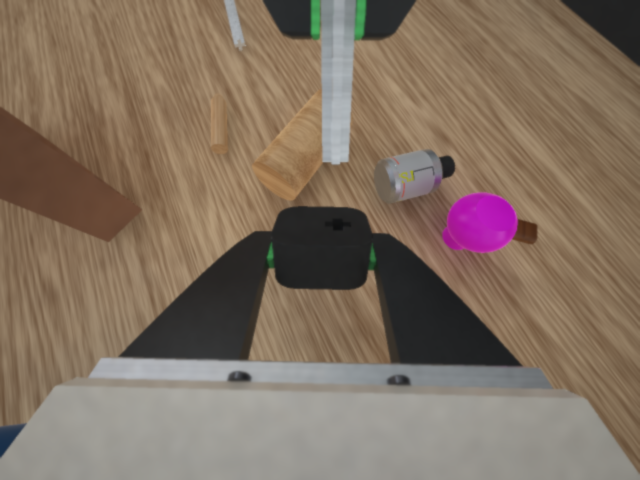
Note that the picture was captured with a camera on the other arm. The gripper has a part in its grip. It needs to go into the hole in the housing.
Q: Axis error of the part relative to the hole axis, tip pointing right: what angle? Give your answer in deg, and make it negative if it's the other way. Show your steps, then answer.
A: Tip at [335, 160]
30 mm back along its center line: [337, 44]
If it were straight, that would be at [340, 44]
The difference has a component of 2.8 px left
At about 3.82 px/mm, that's 2.8 / 3.82 = 0.7 mm
Its rear end leans asin(0.7 / 30) = 1° that way, so its tip points right
Answer: 1
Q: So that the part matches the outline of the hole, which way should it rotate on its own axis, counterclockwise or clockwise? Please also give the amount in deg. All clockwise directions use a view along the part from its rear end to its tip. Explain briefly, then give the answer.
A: Across its tip, its midline runs from [322, 161] to [348, 160]
Matched to the hole, that would run from [322, 161] to [348, 160]
So it's rolled about 0°
Answer: 0°
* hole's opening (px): [337, 224]
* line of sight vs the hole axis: 63°
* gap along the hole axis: 22.6 mm
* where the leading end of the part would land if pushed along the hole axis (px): [332, 222]
